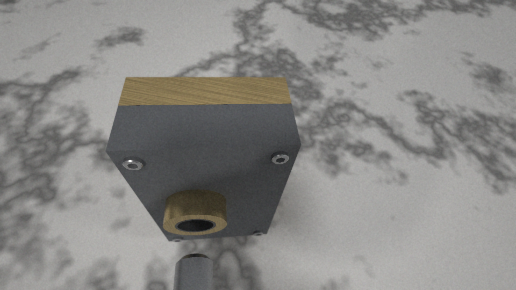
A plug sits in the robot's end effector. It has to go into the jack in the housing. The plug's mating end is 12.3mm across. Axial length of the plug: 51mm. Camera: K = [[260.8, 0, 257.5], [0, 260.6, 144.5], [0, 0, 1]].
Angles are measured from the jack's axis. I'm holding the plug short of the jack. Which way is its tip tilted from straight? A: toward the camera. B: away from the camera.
B
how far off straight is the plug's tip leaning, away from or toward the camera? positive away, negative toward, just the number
+7.8°
